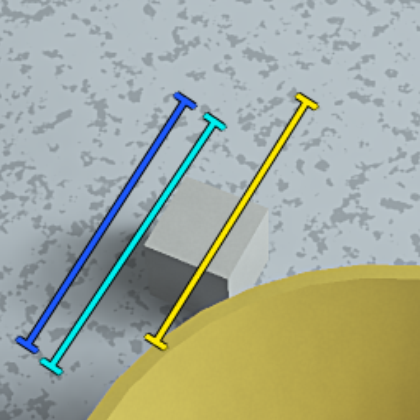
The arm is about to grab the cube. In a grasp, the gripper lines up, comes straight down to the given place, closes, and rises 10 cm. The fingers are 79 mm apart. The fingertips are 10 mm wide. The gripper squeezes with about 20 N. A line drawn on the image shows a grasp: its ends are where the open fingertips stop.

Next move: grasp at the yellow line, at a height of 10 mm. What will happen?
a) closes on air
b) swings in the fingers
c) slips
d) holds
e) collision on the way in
d
